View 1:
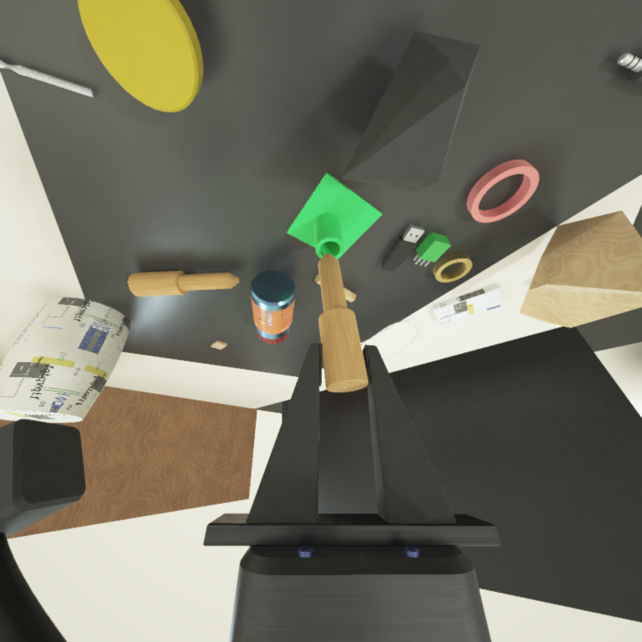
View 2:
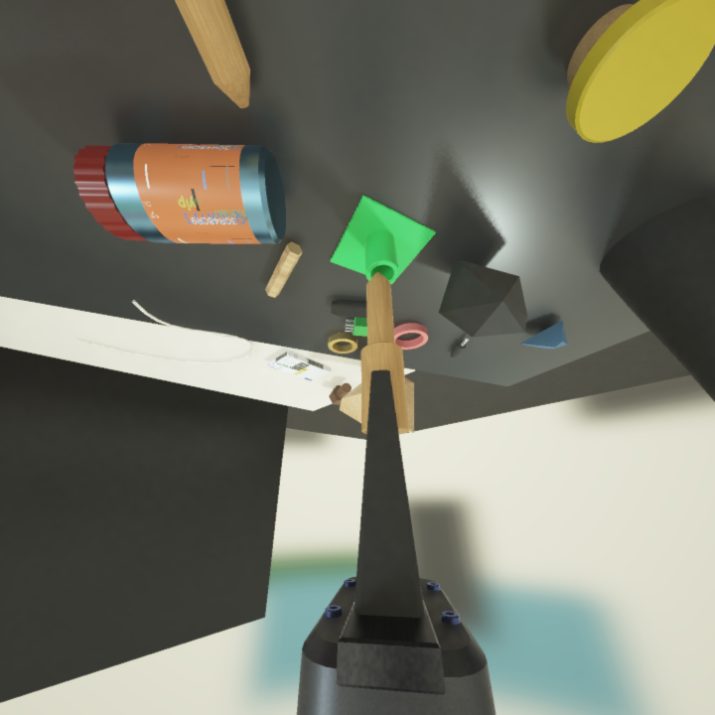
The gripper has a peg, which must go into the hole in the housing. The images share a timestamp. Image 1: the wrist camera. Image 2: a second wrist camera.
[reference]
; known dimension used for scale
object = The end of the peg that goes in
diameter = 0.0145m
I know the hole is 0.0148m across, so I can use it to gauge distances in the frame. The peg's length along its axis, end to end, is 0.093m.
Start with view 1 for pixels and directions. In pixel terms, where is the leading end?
(327, 255)
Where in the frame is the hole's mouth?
(329, 249)
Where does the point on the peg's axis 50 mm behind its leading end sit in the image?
(336, 314)
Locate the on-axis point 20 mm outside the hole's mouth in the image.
(332, 270)
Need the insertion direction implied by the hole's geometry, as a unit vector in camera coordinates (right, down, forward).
[-0.05, -0.85, 0.53]
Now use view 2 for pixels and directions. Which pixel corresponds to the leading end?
(378, 274)
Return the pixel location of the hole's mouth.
(382, 274)
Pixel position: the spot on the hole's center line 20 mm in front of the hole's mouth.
(384, 299)
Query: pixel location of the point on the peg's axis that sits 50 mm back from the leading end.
(381, 348)
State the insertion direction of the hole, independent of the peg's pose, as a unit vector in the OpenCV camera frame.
[-0.02, -0.89, 0.46]
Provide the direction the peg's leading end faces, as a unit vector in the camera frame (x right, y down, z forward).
[0.00, -0.91, 0.42]
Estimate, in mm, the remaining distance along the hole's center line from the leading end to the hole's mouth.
2.3 mm
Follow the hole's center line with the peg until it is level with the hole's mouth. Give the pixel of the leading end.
(377, 272)
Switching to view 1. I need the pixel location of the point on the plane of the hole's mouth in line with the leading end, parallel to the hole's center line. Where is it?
(326, 252)
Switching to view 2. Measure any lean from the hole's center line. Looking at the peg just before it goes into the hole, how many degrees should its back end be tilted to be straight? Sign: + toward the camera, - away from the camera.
+2.8°
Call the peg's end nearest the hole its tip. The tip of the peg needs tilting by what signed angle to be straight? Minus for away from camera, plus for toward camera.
-2.8°
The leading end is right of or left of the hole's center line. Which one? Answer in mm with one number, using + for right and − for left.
-2.7
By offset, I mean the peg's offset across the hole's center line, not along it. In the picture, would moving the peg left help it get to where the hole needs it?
No
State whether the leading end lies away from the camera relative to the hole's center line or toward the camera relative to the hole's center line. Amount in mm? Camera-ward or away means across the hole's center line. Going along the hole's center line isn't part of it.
toward, 2.1 mm
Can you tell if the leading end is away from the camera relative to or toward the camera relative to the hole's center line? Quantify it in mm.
toward, 2.1 mm
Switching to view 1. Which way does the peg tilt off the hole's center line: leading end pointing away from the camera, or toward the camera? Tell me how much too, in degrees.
toward, 1.6 degrees
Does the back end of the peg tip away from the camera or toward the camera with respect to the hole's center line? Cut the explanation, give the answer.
away
